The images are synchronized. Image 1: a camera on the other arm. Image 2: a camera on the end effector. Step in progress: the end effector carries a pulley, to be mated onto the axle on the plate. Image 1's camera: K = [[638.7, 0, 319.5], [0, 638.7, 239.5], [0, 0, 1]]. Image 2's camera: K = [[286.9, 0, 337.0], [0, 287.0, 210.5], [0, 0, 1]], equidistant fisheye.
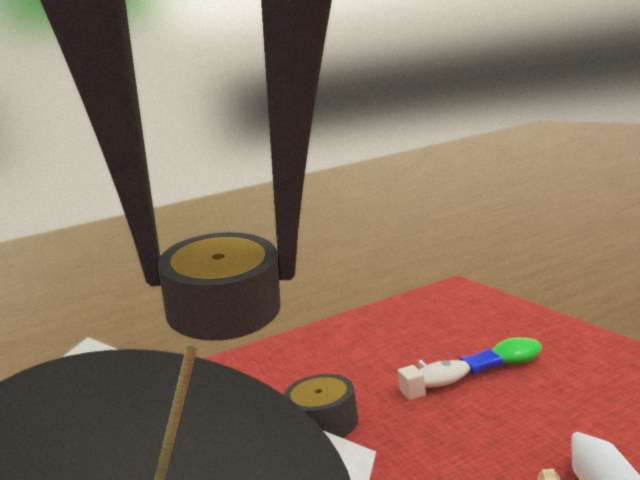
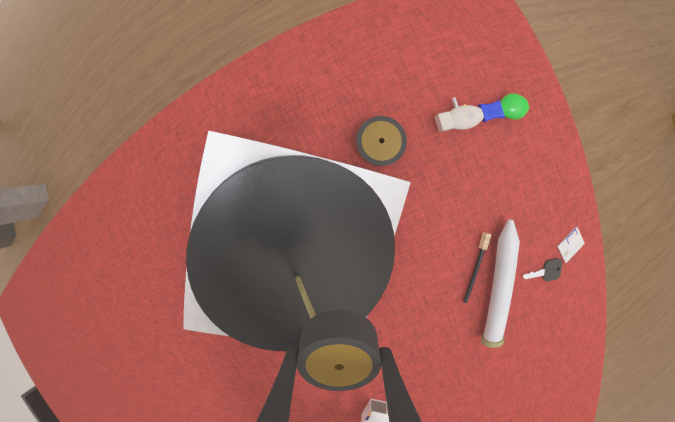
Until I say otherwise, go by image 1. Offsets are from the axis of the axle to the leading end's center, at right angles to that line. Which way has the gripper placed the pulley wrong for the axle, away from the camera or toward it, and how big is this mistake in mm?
Away from the camera, 3 mm.
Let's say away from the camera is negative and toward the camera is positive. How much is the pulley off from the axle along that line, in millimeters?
-3 mm
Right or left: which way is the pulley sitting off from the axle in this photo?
right
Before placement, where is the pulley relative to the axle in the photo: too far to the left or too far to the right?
It's too far to the right.
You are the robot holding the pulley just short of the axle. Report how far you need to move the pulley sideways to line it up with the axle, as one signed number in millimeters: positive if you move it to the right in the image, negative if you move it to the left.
-8 mm
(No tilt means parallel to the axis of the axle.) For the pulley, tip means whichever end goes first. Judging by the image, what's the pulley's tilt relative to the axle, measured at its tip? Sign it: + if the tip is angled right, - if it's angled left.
18°
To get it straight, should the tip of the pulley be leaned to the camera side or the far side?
Lean it 3° to the camera side.
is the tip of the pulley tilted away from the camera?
yes
